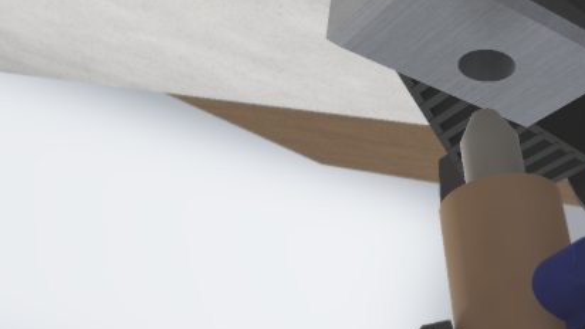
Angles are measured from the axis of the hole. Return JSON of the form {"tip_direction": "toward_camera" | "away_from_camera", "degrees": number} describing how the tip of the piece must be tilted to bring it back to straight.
{"tip_direction": "toward_camera", "degrees": 4}
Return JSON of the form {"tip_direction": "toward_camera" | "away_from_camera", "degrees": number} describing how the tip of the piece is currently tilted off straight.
{"tip_direction": "away_from_camera", "degrees": 4}
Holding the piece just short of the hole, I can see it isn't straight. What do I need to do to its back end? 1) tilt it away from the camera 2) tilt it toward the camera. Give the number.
1
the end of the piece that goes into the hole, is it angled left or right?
left
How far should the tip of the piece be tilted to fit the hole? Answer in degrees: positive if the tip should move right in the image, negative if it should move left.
+9°
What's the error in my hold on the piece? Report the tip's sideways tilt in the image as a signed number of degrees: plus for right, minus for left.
-9°
